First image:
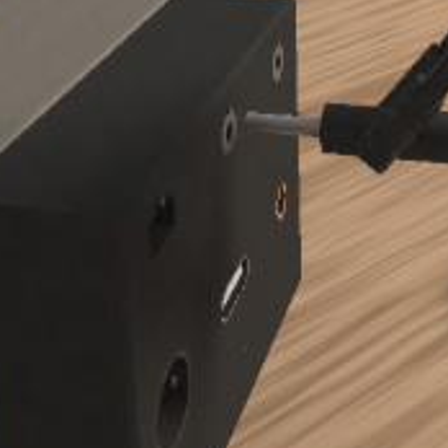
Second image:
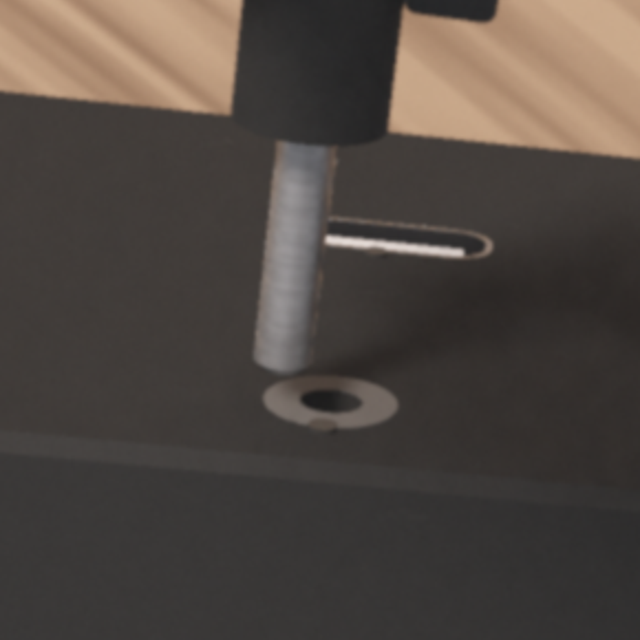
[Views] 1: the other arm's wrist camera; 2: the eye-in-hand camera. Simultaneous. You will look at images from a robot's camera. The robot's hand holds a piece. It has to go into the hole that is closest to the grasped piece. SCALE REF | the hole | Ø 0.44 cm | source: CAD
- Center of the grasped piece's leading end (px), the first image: (245, 121)
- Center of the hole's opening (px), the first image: (229, 131)
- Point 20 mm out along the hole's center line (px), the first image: (320, 140)
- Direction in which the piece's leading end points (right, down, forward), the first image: [-0.96, -0.03, 0.29]
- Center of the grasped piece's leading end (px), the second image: (282, 366)
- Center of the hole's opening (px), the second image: (331, 401)
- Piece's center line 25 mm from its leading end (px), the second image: (321, 21)
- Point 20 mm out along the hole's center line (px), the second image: (355, 127)
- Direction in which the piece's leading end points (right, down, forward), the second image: [-0.15, 0.95, 0.26]
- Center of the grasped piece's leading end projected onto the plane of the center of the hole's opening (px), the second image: (279, 401)
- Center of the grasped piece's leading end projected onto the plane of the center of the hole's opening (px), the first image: (233, 120)
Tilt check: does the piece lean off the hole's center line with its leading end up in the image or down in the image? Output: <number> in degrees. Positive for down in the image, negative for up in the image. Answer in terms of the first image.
1
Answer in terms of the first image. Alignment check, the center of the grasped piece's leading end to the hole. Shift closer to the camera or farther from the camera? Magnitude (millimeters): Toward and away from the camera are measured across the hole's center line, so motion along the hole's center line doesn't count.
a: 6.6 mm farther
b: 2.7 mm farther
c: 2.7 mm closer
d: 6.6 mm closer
c
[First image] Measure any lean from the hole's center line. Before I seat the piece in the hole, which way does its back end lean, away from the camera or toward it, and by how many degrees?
Toward the camera, by 3 degrees.
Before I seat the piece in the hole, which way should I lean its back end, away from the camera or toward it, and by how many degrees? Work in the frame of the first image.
Away from the camera, by 3 degrees.
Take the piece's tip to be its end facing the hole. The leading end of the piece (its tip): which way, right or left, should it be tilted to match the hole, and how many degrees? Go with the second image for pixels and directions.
Right, 2°
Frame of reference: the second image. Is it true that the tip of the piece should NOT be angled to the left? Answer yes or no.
yes
